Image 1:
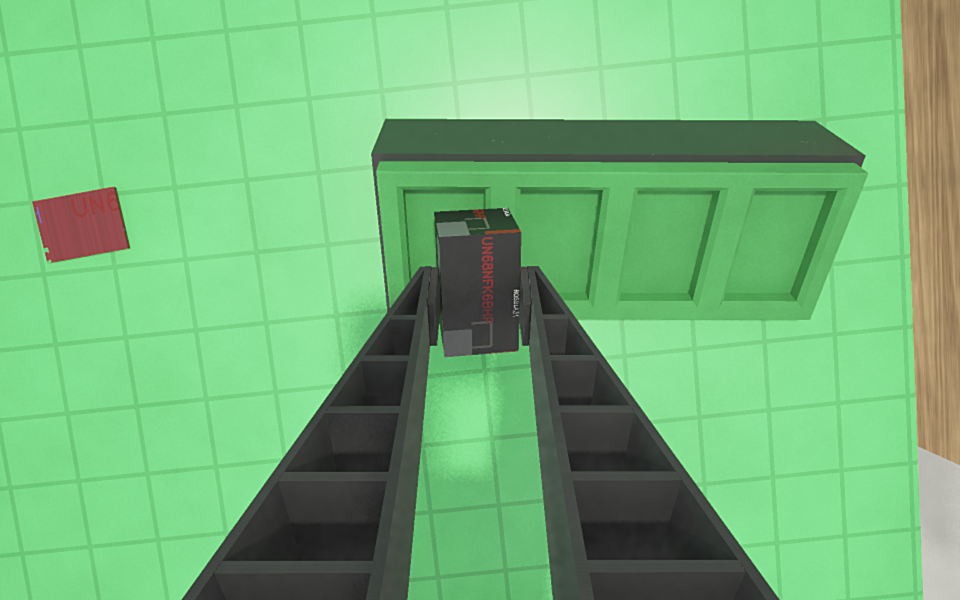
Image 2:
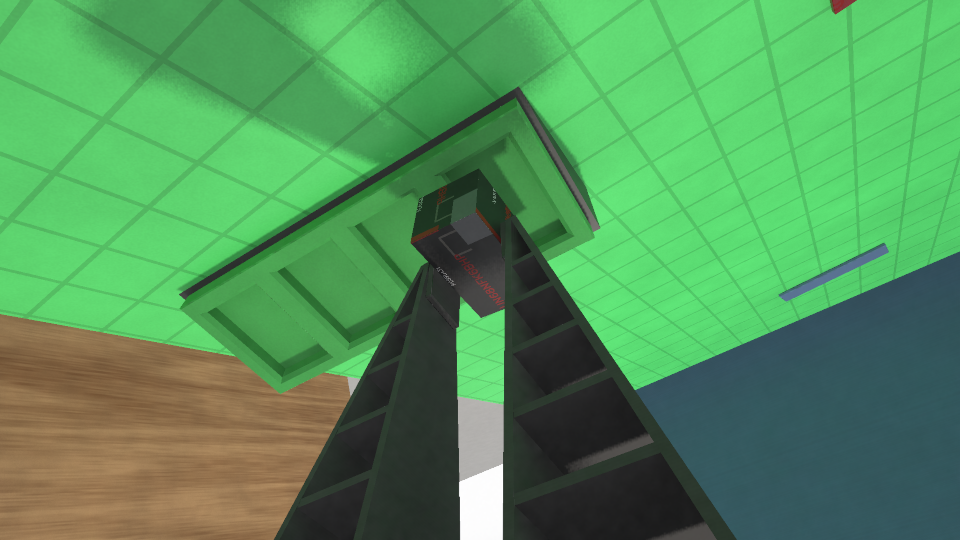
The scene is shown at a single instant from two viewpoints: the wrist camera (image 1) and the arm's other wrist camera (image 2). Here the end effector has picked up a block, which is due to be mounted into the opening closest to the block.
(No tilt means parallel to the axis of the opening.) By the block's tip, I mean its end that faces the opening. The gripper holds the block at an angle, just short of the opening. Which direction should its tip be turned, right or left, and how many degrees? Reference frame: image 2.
Left, 3 degrees
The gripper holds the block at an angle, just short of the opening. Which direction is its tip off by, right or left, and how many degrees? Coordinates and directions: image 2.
Right, 3 degrees
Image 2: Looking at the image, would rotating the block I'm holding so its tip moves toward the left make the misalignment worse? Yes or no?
No
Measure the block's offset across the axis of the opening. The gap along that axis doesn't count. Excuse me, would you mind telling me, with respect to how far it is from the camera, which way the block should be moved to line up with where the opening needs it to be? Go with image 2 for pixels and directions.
Nearer the camera
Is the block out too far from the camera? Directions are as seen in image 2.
Yes
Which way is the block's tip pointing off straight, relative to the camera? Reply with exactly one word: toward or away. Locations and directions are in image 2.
toward
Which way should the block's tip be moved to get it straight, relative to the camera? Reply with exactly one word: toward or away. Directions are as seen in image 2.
away
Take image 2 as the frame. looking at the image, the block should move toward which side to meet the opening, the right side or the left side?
the right side
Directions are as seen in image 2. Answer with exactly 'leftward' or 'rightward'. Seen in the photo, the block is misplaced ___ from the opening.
leftward
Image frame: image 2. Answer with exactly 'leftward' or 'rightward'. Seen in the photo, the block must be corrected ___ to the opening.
rightward
